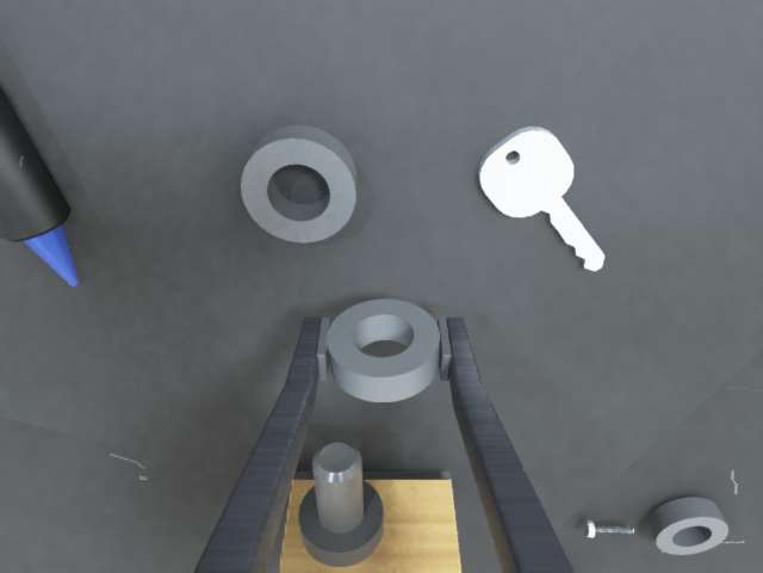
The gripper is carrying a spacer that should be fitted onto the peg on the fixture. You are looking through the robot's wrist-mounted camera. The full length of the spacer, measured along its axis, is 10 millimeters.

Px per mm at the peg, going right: 3.2
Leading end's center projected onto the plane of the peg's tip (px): [384, 458]
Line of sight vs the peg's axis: 37 degrees
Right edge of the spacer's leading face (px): [438, 356]

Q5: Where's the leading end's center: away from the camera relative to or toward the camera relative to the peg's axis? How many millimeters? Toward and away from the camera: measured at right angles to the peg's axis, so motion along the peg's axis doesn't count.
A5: Toward, 1 mm

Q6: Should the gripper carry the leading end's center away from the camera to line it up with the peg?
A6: Yes
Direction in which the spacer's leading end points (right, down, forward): [0.04, 0.78, 0.62]
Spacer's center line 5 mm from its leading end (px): [383, 347]

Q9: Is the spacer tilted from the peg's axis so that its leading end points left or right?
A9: Right

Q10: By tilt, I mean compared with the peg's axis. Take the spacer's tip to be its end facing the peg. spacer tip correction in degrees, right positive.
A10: -2
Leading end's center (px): [384, 360]

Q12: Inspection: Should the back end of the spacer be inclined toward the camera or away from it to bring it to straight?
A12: The back end should be inclined 2° away from the camera.
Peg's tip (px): [336, 457]
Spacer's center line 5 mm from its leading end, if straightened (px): [384, 346]

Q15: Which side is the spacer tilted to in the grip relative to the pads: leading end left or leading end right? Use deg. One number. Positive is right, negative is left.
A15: 2
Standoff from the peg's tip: 42 mm
